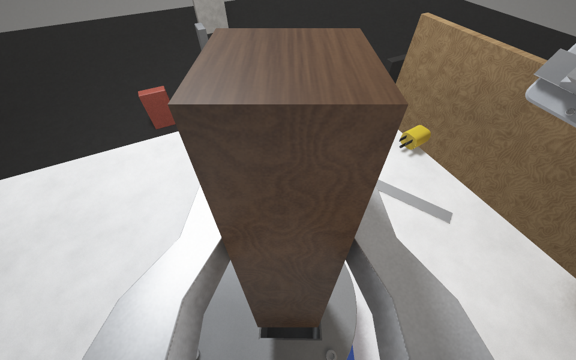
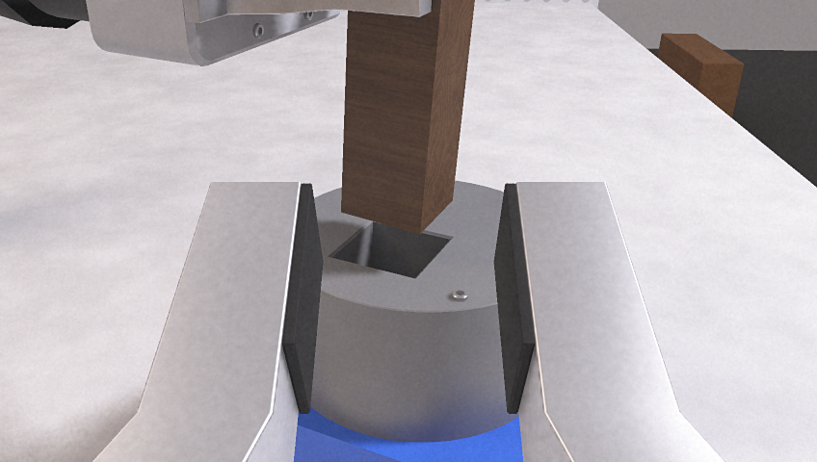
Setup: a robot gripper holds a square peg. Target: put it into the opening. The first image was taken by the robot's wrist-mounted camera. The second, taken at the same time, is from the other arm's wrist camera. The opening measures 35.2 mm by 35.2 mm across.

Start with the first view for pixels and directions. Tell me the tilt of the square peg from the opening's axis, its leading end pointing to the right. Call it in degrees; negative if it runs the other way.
0

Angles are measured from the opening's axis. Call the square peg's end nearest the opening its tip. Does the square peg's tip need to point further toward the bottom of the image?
No

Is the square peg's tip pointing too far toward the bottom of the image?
Yes

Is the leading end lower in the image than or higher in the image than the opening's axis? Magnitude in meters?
Higher, 0.0016 m

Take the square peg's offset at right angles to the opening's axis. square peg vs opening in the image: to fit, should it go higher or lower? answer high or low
low
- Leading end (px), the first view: (287, 295)
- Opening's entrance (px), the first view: (290, 305)
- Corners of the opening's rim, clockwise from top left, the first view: (264, 276), (316, 276), (320, 338), (260, 337)
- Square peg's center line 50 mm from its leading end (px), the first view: (287, 257)
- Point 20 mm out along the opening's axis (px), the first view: (290, 296)
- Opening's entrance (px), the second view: (392, 246)
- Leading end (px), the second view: (398, 206)
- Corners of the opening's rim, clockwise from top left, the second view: (330, 255), (372, 219), (450, 237), (414, 277)
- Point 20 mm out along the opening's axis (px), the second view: (392, 200)
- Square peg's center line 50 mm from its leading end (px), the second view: (407, 80)
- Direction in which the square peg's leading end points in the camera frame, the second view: [-0.07, 0.88, 0.48]
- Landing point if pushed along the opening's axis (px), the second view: (397, 245)
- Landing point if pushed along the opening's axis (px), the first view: (287, 302)

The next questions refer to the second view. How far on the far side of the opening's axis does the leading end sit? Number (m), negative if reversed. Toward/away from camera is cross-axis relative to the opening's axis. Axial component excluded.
+0.0008
